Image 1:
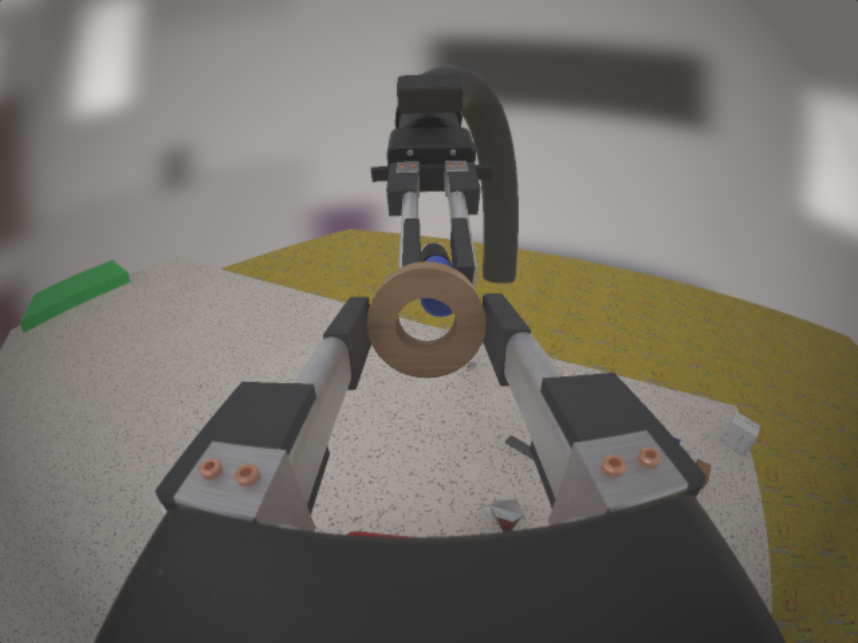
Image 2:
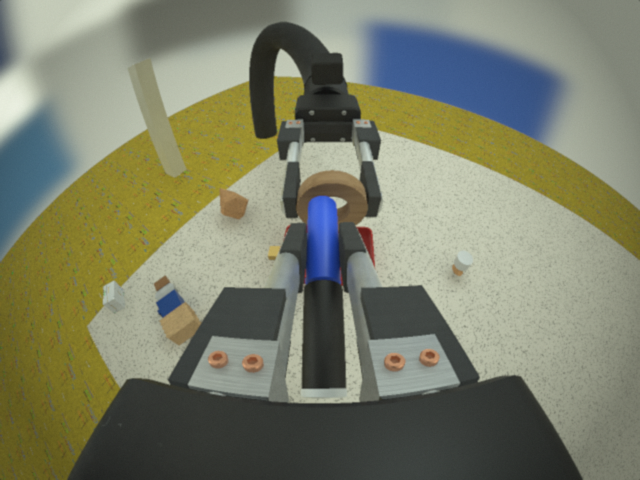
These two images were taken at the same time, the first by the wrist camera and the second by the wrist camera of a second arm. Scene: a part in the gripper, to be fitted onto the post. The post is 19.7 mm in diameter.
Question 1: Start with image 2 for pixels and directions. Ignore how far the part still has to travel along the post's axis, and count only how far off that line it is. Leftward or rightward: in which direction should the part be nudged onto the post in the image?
Leftward
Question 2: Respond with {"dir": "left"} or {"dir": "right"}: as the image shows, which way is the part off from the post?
{"dir": "right"}
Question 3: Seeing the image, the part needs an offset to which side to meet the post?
The left
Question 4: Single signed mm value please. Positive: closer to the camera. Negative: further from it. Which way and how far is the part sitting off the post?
-7.9
